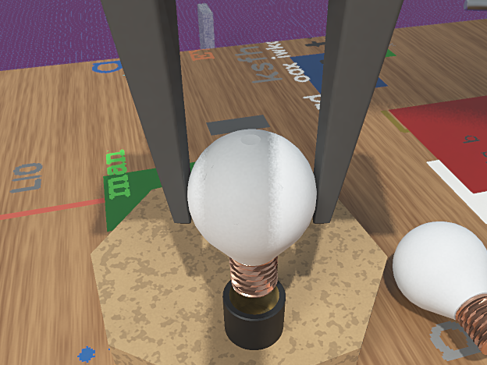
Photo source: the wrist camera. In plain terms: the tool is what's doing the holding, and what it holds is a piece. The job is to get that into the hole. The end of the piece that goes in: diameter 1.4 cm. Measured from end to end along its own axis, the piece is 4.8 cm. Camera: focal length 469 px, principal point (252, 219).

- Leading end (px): (254, 280)
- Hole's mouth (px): (254, 294)
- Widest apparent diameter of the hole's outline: 50 px
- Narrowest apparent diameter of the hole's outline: 39 px
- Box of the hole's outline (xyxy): [229, 275, 279, 314]
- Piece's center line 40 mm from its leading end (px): (251, 169)
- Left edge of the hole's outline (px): (229, 294)
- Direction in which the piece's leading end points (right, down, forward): [0.02, 0.75, 0.66]
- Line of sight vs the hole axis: 39 deg
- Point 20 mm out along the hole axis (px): (254, 245)
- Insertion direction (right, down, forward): [0.00, 0.75, 0.67]
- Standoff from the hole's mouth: 2.6 mm
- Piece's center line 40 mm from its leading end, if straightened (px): (254, 170)
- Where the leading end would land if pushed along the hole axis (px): (254, 286)

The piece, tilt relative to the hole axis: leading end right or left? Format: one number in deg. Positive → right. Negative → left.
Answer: 1

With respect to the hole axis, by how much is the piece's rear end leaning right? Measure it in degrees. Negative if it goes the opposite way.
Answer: -1

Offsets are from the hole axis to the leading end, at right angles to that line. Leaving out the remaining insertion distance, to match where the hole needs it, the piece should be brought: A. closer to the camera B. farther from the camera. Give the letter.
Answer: A

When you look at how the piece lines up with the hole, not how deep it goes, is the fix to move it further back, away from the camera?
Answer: No
